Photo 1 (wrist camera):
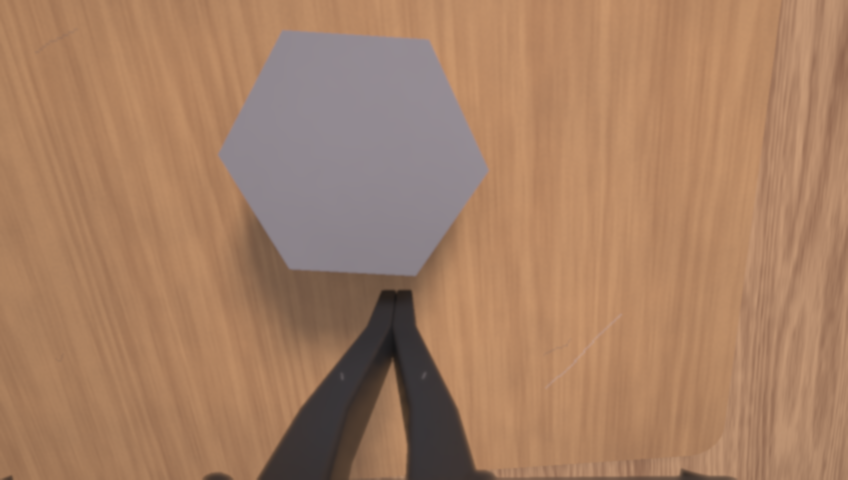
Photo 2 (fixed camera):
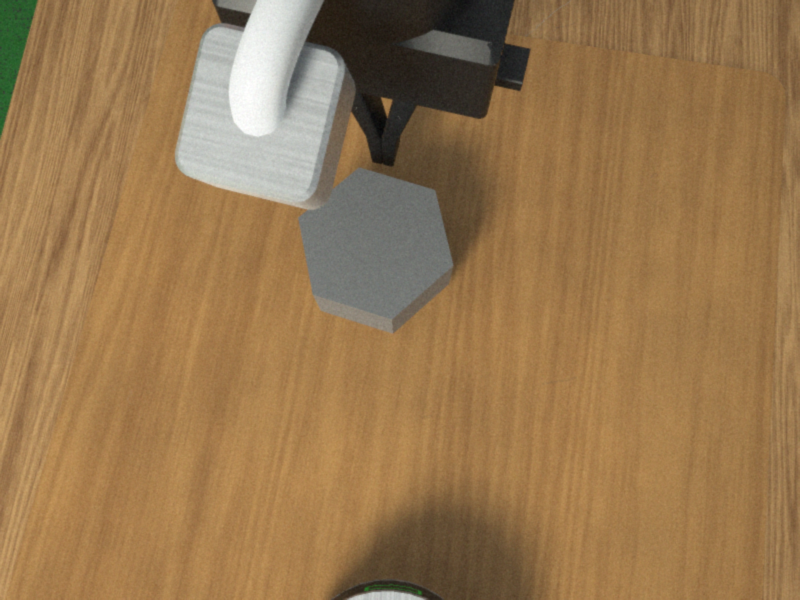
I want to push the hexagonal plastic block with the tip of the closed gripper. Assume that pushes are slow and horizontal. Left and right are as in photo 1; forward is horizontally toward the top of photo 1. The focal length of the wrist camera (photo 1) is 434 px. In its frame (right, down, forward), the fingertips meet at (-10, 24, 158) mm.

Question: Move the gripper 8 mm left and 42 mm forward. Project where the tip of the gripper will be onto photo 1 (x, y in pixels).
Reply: (370, 192)

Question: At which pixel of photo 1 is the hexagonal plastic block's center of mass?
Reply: (362, 156)

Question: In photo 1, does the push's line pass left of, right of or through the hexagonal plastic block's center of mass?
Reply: Through it

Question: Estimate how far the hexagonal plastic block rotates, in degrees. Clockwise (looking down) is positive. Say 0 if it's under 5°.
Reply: 0
